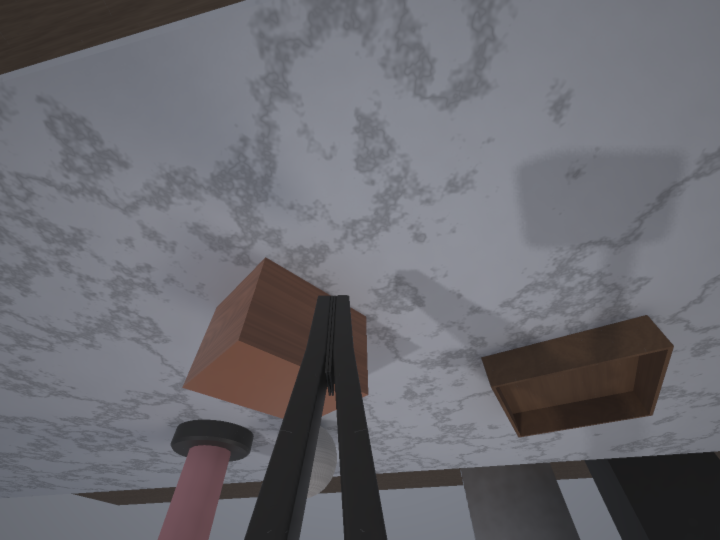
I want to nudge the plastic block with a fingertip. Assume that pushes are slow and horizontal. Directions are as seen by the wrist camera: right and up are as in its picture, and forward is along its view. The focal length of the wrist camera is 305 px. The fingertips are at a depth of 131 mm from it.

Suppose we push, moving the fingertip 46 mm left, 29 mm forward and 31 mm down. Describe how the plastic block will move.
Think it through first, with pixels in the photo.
The push goes from (334, 309) to (252, 361).
In the photo, it goes mostly left.
The center of mass is at (285, 347). Projected to the push's height, it's at (279, 381).
The push's line passes above the center of mass.
Pushing left, above the center of mass, turns it counterclockwise.
Answer: It slides, and turns counterclockwise by about 30° (seen from above).
